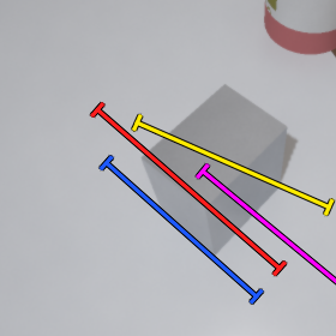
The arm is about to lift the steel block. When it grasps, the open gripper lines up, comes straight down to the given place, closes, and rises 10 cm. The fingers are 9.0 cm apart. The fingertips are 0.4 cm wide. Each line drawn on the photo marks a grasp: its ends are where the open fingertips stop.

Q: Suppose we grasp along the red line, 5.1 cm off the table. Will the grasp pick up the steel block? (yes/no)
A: no
